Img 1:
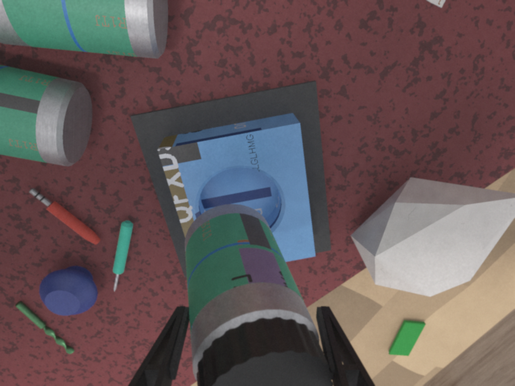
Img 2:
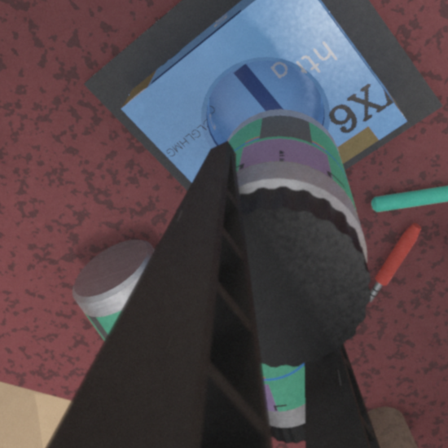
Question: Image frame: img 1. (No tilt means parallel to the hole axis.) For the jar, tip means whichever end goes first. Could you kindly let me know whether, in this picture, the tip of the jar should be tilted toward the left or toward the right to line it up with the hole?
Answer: The tip should be tilted toward the right.
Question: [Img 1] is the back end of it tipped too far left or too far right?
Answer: right
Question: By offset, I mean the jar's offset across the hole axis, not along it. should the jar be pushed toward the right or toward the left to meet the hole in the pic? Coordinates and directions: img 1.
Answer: toward the right
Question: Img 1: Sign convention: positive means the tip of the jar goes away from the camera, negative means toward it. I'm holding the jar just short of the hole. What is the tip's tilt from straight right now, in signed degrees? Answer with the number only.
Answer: -2
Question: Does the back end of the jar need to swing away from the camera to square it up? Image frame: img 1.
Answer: No
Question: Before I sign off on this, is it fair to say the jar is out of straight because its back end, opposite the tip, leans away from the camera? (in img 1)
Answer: Yes
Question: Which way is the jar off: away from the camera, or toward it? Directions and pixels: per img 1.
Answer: away
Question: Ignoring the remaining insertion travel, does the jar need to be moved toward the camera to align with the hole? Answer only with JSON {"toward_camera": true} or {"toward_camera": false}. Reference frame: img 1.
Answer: {"toward_camera": true}
